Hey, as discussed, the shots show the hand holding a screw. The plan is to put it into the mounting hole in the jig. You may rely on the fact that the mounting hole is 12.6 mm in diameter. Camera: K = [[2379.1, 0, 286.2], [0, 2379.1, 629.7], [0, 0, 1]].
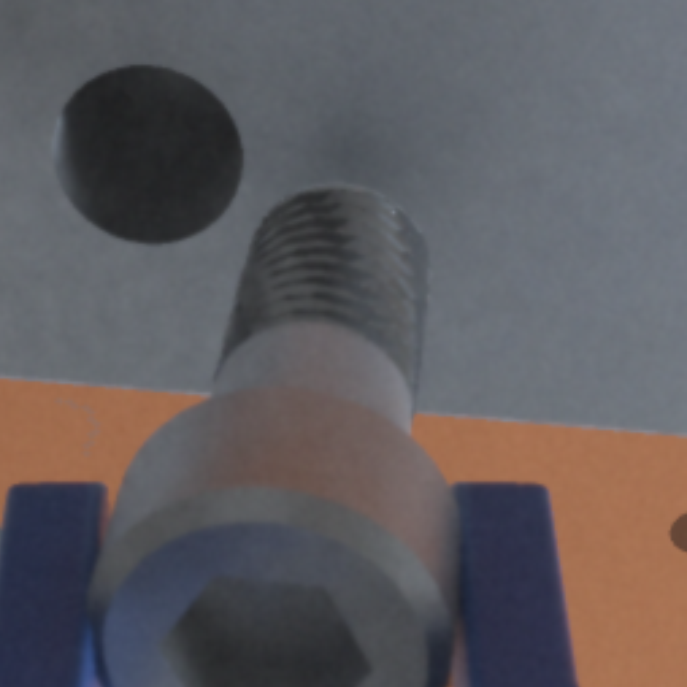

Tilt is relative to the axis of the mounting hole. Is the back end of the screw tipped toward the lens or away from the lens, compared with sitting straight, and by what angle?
Away from the lens, 2°

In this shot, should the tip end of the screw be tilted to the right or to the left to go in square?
It should be tilted to the left.

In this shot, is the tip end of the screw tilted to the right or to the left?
It's tilted to the right.

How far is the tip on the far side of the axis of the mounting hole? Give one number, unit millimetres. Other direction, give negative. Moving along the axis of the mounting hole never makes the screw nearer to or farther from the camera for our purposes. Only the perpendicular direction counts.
1.1

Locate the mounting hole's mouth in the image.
[147, 156]

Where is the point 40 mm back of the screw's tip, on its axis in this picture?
[268, 636]

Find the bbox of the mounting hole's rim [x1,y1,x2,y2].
[53, 65, 242, 244]

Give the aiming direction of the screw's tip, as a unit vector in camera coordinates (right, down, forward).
[0.11, -0.59, 0.80]

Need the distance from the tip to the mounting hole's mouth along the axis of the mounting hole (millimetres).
7.7 mm

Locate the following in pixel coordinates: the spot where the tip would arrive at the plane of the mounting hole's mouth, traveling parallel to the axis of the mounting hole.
[345, 212]

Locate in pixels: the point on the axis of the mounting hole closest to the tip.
[133, 206]
